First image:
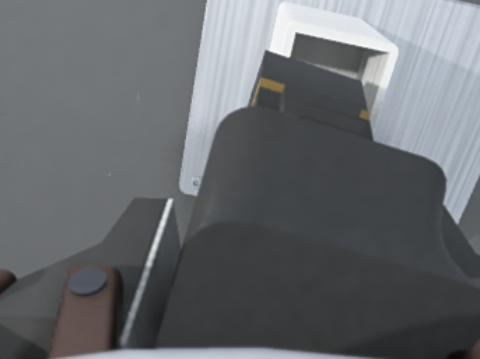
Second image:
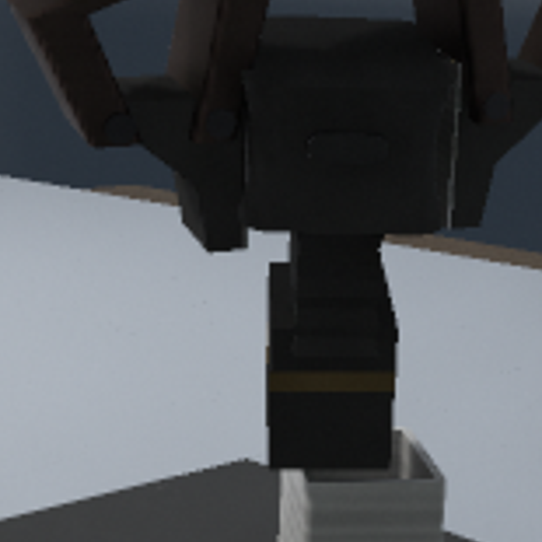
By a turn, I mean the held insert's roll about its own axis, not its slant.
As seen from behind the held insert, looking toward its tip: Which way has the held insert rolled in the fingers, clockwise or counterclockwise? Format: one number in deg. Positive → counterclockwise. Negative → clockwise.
-18.4
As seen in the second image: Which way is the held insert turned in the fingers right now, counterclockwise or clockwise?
clockwise
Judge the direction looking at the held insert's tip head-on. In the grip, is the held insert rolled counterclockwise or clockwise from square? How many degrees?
counterclockwise, 18.4°
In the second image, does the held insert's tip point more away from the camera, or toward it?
away
